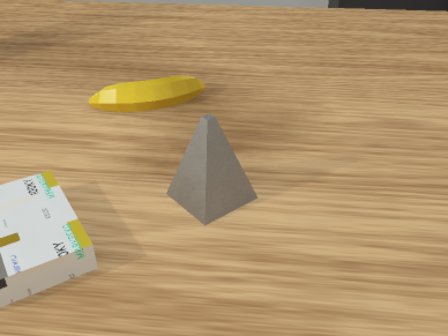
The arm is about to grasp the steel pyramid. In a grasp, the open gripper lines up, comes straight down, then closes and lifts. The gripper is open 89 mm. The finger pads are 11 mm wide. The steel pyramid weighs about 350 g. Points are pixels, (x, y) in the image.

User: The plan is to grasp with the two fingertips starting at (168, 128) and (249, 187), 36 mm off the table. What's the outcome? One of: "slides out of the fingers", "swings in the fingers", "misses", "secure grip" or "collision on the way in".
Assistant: secure grip
